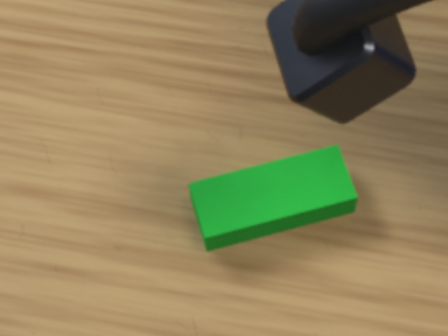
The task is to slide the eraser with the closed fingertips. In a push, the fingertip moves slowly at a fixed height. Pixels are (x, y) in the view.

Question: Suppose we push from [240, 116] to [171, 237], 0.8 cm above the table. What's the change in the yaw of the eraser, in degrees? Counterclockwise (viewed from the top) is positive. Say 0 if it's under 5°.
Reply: 34
